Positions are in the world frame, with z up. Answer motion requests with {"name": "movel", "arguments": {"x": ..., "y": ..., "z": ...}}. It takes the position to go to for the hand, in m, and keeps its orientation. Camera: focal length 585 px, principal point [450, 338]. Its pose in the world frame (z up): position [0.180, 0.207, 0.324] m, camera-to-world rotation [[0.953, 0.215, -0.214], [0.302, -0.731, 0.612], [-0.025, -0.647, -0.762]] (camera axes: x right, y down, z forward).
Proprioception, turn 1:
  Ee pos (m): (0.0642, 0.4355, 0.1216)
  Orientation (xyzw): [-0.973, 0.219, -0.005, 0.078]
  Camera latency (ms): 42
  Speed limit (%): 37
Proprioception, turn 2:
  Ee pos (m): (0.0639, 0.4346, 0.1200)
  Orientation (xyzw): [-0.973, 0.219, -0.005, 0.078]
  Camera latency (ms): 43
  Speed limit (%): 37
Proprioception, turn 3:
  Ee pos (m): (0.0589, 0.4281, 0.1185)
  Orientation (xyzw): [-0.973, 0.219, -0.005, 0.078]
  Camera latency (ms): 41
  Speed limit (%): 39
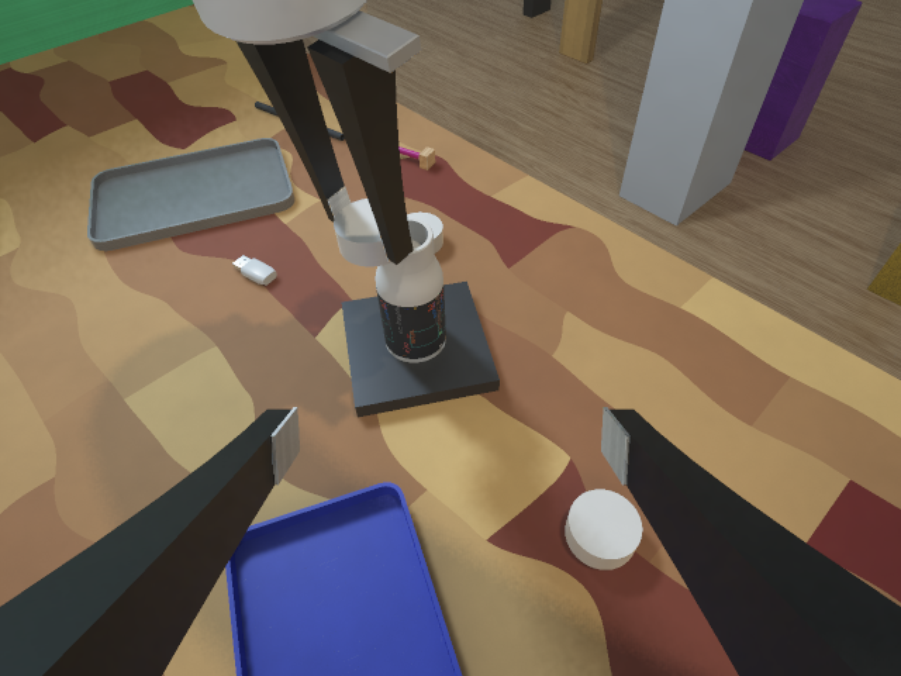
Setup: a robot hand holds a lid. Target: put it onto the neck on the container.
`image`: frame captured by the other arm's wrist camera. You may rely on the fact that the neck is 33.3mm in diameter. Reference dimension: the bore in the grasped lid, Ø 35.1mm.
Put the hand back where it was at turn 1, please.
{"name": "movel", "arguments": {"x": 0.0642, "y": 0.4355, "z": 0.1216}}
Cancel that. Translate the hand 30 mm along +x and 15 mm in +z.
{"name": "movel", "arguments": {"x": 0.0889, "y": 0.4281, "z": 0.1335}}
